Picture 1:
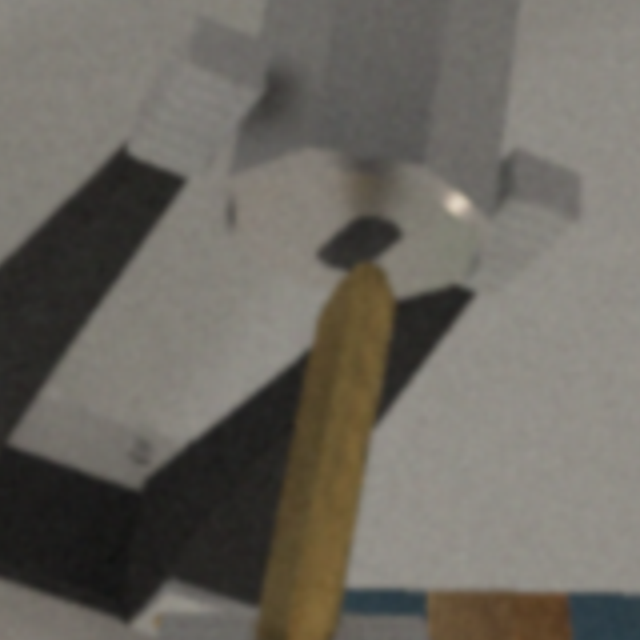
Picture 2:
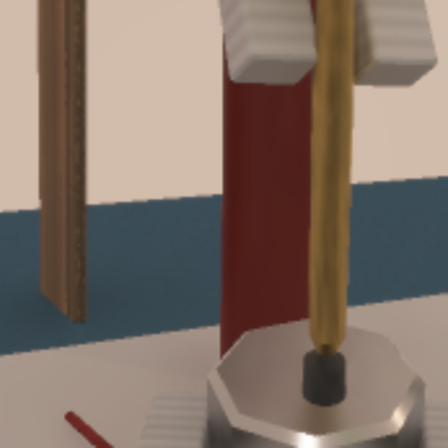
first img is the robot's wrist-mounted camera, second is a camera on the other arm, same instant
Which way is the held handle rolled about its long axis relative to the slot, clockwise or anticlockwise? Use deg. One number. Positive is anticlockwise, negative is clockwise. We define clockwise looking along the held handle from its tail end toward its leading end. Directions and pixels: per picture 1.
1

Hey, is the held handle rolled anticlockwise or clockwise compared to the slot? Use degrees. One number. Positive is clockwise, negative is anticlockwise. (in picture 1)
-1

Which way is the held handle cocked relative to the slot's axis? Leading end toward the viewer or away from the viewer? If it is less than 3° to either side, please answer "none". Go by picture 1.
none

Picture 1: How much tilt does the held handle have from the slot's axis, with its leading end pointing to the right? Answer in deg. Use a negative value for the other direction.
1

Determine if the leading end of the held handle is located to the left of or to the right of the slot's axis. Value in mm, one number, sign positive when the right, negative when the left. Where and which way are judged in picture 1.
1.0

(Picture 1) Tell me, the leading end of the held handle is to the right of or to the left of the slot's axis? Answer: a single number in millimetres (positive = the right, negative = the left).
1.0

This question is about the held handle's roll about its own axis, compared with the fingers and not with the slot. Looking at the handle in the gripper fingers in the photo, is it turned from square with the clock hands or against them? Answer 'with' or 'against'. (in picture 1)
with

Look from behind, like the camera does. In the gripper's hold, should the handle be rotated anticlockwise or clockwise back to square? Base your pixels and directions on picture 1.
It should be rotated anticlockwise by 25 degrees.

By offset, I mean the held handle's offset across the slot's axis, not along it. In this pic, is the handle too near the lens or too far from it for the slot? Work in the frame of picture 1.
Too near
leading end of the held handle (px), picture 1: (362, 276)
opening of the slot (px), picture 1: (358, 244)
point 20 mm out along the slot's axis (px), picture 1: (332, 400)
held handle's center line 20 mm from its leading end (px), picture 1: (331, 440)
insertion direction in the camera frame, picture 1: [0.22, -0.84, 0.49]
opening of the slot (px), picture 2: (324, 376)
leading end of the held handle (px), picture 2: (326, 339)
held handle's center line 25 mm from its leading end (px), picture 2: (330, 188)
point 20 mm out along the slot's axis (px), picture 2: (327, 256)
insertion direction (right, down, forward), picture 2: [0.02, 0.91, 0.41]
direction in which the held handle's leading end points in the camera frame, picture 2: [0.02, 0.89, 0.45]
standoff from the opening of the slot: 5.0 mm
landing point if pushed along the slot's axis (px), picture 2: (325, 368)
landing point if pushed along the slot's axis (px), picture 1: (368, 238)

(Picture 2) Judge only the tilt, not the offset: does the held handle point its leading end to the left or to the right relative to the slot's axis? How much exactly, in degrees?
0°

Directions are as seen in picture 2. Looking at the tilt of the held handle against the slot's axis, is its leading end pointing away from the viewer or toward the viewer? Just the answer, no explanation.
away

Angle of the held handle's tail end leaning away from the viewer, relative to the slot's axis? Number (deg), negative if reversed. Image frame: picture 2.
-2
